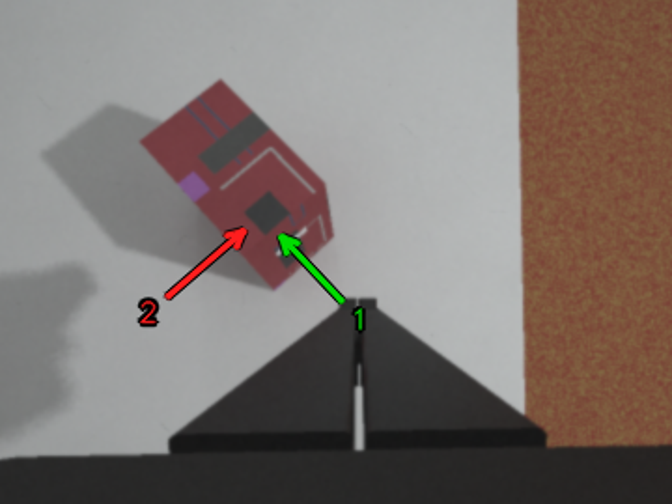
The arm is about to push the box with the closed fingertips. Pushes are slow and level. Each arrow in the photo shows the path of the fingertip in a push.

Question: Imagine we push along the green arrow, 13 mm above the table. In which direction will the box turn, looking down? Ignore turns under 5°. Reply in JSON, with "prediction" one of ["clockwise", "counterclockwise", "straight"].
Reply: {"prediction": "straight"}
